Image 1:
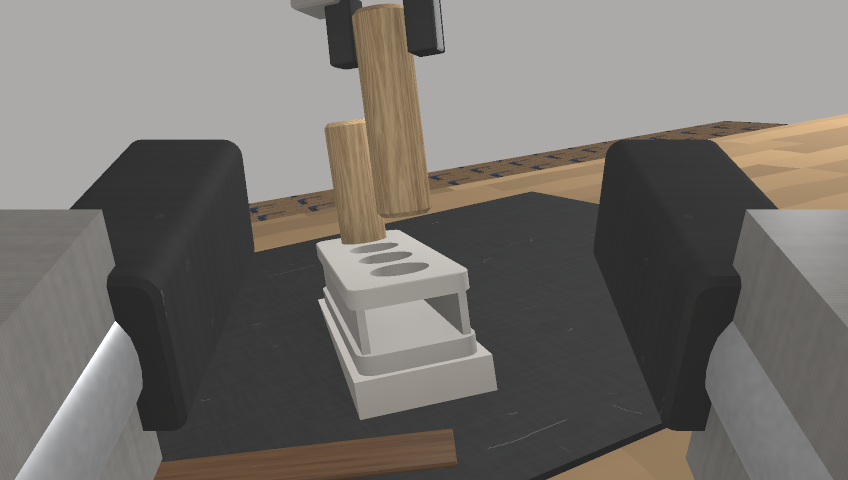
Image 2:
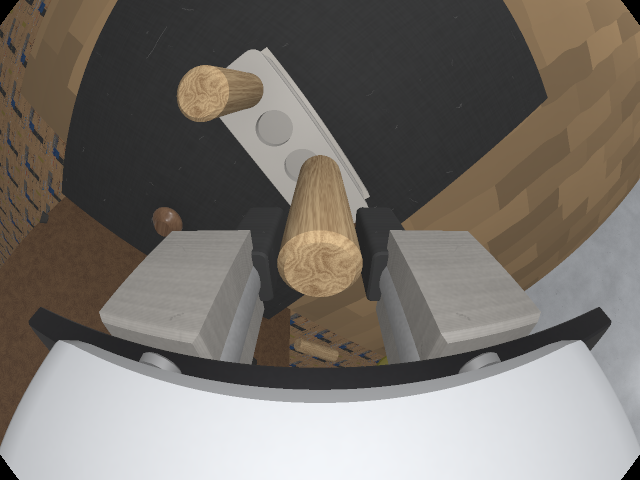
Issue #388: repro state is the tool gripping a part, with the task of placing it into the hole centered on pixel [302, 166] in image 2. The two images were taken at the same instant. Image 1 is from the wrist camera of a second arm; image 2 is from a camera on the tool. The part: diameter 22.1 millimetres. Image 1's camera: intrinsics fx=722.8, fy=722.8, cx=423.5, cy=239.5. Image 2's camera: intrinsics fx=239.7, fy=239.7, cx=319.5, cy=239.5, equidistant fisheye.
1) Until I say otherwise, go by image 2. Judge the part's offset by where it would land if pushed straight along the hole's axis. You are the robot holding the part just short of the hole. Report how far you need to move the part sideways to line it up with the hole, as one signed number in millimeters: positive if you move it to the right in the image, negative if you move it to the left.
-11 mm
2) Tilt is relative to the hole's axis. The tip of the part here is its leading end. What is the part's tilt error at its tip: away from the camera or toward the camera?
The tip is off by 2° away from the camera.
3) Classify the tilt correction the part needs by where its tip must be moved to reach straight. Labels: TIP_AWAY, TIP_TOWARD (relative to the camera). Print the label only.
TIP_TOWARD
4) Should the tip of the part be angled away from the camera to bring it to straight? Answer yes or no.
no
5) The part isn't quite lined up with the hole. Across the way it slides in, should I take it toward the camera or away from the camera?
away
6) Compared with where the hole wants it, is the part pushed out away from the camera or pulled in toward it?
Pulled in
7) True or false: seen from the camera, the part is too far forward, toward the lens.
True
